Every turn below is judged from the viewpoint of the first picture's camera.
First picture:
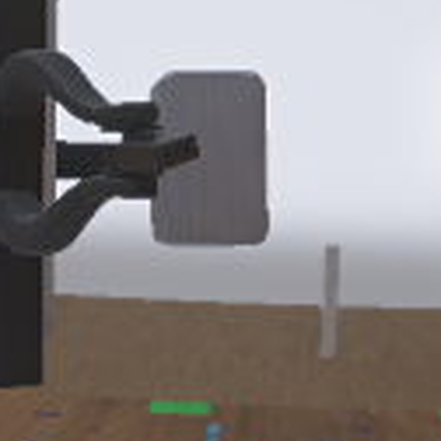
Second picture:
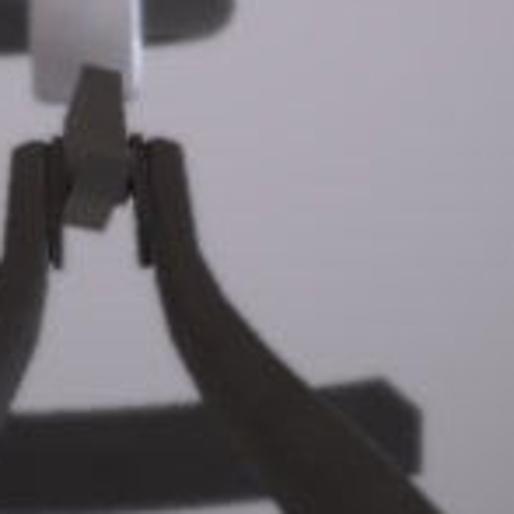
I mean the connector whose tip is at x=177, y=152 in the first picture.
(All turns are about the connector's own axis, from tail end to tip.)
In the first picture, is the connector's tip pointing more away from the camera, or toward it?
toward
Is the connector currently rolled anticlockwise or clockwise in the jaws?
anticlockwise
